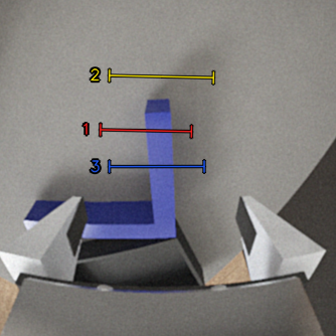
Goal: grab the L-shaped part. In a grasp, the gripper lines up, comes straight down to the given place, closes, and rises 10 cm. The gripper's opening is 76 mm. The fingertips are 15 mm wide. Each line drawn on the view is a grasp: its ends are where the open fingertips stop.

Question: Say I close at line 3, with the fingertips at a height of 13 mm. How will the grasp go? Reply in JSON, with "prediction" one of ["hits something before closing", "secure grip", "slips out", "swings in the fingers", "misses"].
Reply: {"prediction": "secure grip"}
